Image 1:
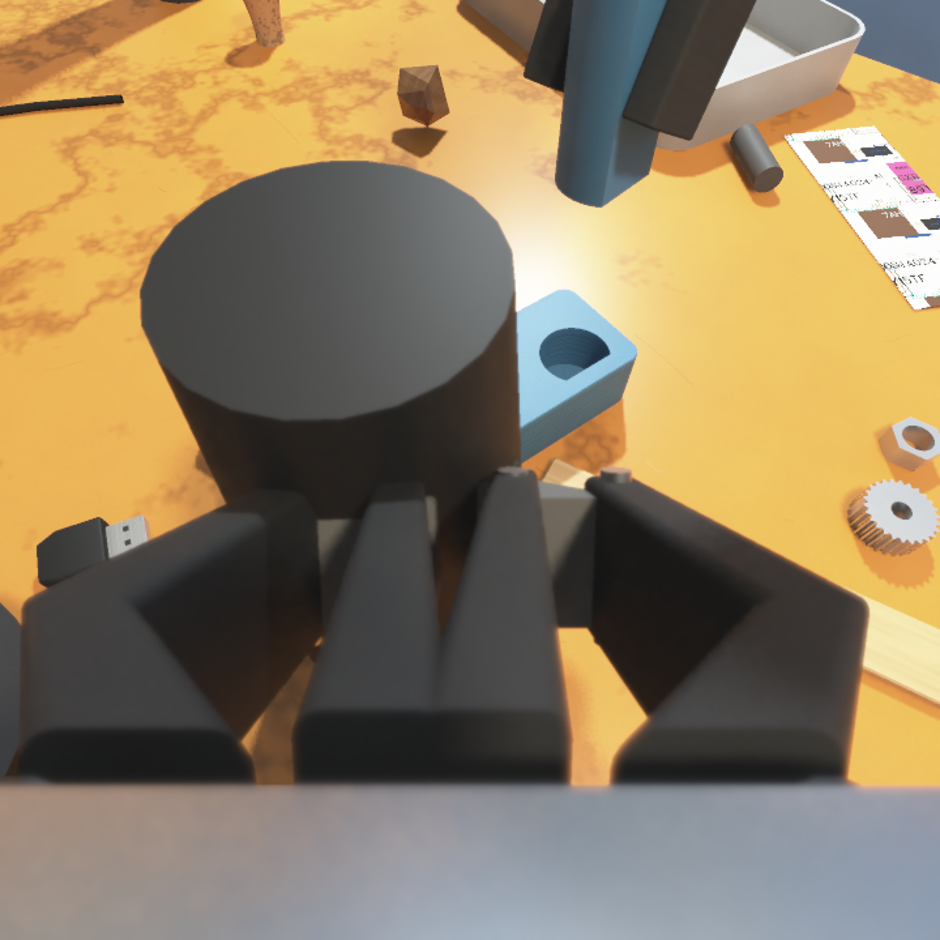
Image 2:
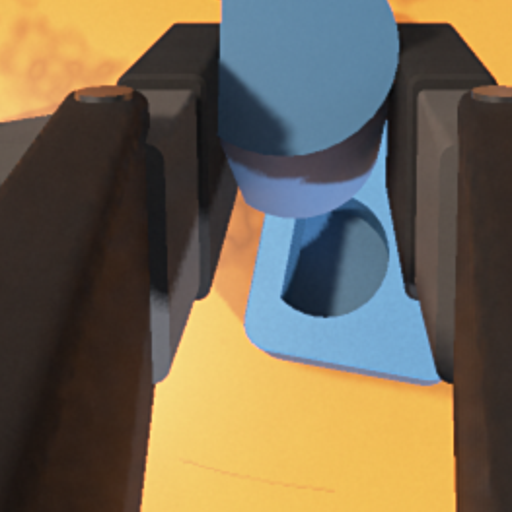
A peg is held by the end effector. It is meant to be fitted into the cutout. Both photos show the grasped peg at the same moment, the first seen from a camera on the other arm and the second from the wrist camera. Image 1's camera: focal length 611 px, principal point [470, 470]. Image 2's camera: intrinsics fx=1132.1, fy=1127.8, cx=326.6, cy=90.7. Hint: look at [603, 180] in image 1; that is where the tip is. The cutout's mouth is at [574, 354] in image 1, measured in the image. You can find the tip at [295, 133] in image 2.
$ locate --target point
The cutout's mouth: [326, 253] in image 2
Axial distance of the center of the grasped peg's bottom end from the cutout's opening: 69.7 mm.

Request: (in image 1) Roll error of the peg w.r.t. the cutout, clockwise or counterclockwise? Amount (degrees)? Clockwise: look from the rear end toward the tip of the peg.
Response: 10° counterclockwise

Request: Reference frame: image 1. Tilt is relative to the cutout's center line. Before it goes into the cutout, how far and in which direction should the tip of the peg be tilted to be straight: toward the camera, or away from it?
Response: 3° away from the camera

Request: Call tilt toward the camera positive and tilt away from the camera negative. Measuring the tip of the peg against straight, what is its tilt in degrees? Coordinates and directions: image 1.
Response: +3°

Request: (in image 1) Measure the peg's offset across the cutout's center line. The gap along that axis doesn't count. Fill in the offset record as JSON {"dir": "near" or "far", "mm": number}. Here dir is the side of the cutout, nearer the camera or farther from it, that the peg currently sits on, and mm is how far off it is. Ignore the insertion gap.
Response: {"dir": "near", "mm": 5.5}
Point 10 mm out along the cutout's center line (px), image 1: [579, 334]
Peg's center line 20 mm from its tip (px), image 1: [618, 94]
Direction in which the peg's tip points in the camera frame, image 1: [0.01, 0.57, 0.82]
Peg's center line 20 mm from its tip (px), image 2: [291, 97]
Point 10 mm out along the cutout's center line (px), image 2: [323, 245]
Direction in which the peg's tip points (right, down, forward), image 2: [0.00, 0.26, 0.96]
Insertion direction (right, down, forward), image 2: [0.06, 0.30, 0.95]
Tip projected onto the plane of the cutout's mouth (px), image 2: [324, 223]
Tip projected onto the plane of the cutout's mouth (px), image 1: [564, 364]
